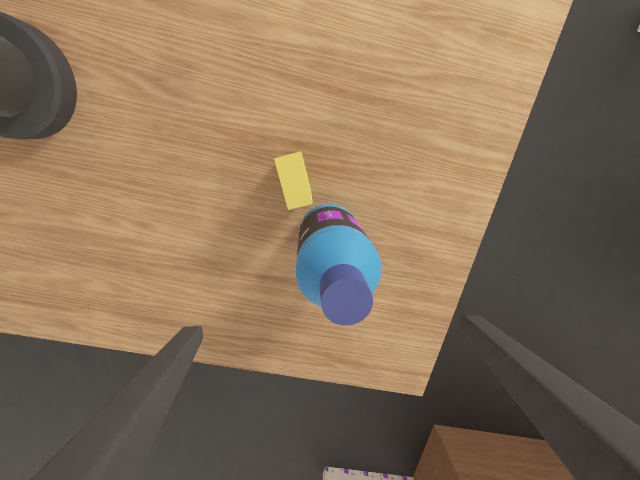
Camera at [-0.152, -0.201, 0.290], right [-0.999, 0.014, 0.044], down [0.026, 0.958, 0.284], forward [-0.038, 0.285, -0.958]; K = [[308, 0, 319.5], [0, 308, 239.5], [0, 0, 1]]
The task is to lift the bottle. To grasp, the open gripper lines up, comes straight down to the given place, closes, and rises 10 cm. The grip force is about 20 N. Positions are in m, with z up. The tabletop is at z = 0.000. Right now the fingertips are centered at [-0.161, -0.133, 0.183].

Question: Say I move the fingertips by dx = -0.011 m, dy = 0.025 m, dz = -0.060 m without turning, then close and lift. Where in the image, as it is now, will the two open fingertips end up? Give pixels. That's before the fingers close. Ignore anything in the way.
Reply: [257, 311] and [425, 305]

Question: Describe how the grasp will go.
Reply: It slips out as the fingers close.
